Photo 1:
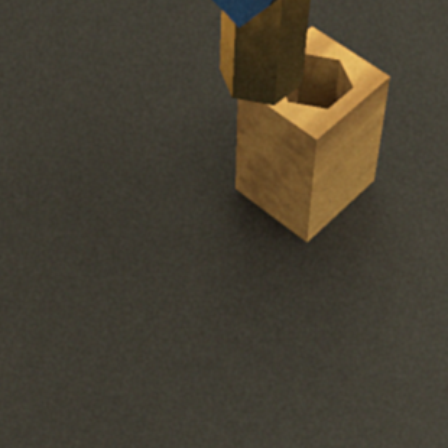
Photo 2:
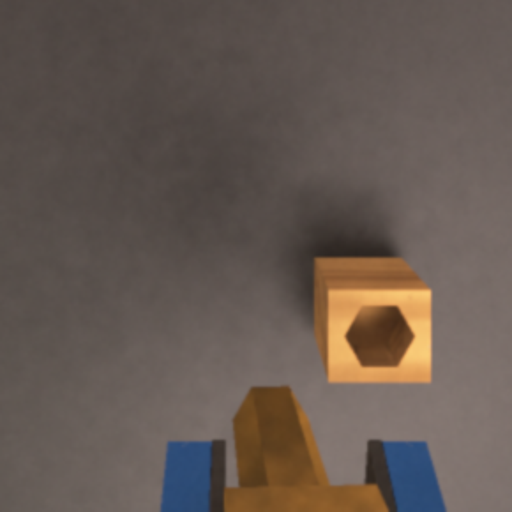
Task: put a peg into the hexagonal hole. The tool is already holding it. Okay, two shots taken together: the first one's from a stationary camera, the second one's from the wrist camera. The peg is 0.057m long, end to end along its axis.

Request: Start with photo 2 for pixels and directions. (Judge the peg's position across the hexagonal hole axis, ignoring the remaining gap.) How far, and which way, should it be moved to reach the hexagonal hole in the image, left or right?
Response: 22 mm right

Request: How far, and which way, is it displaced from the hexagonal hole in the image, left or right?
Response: 22 mm left

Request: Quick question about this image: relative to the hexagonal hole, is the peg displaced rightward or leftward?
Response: It's displaced leftward.

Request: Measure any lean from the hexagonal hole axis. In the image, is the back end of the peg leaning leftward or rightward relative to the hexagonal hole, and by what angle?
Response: Rightward, 3°
